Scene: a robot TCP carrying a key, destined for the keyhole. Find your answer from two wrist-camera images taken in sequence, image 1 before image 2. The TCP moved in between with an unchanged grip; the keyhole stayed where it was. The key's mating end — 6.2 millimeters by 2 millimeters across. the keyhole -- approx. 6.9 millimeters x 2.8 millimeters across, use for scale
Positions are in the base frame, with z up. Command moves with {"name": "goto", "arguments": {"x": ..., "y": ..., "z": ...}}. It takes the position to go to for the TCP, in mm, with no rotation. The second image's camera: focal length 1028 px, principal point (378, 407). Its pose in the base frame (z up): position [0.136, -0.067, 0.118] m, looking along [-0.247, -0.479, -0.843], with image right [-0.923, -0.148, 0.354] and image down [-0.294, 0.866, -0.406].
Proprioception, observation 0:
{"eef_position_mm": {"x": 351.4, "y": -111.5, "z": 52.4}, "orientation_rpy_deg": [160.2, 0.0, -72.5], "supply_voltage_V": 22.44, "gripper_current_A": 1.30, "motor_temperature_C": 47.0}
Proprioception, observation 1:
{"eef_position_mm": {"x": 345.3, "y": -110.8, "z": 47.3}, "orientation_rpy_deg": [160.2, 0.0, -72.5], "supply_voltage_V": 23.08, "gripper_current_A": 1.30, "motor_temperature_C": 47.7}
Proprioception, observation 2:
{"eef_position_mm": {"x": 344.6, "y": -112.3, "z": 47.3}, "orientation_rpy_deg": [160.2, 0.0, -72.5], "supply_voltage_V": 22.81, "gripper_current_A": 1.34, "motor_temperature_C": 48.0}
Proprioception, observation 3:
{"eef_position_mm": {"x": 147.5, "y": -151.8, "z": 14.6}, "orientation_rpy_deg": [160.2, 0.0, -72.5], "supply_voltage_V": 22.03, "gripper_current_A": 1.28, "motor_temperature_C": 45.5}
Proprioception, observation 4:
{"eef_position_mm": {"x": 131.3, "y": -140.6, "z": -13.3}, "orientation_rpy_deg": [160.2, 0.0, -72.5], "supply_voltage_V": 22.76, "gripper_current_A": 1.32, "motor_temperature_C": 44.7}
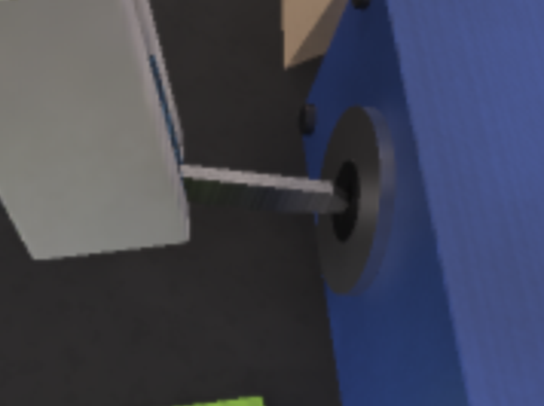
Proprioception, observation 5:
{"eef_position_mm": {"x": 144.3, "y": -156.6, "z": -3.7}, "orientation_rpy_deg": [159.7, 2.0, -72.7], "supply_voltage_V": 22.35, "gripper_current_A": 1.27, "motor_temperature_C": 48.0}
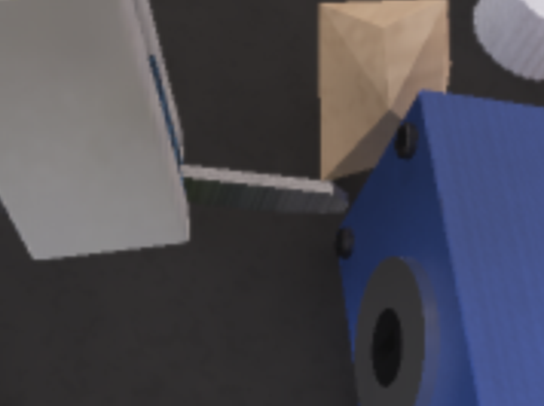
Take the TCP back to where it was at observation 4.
{"name": "goto", "arguments": {"x": 131.3, "y": -140.6, "z": -13.3}}
